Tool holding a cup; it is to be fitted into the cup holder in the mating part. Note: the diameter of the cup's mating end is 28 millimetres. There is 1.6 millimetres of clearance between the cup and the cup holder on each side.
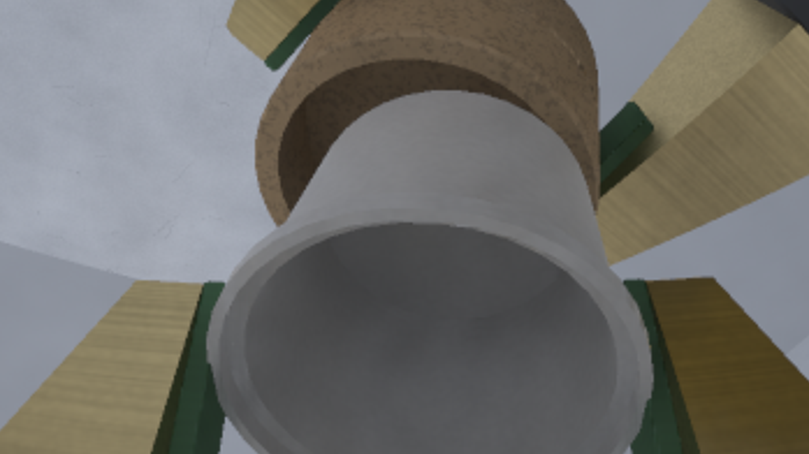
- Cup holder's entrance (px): (421, 191)
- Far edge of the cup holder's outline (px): (395, 293)
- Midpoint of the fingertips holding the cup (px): (424, 309)
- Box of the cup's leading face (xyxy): [315, 91, 588, 319]
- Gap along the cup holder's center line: 2.6 mm
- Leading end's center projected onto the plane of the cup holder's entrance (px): (454, 199)
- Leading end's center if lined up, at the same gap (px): (416, 206)

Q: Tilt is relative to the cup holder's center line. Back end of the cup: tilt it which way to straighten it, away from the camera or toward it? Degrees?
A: Away from the camera, 6°

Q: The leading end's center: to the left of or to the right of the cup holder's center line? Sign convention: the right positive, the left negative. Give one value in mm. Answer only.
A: +3.6

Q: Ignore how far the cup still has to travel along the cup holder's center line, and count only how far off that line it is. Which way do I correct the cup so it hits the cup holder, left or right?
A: left

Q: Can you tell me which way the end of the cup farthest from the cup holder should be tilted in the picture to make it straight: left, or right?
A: Left

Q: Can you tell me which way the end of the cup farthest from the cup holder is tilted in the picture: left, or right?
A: Right
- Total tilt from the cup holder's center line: 7°
